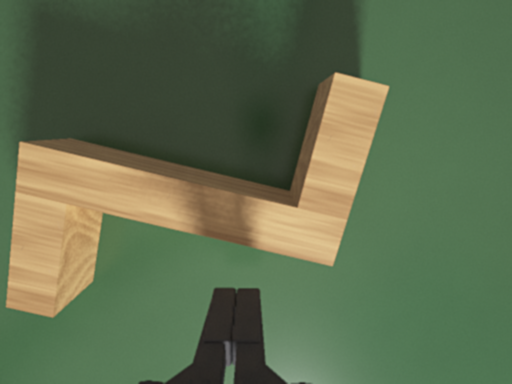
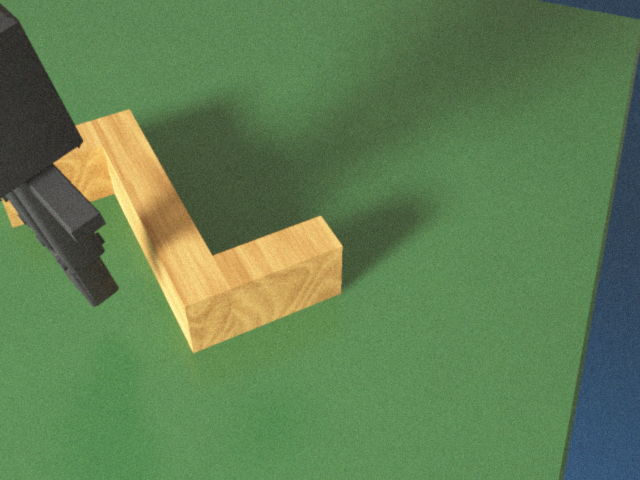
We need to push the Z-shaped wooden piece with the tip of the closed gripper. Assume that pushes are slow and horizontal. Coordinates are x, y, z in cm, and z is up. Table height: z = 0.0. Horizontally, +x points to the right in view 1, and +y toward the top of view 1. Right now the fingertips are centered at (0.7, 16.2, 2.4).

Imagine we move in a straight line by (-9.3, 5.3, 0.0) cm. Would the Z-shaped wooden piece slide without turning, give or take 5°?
No.
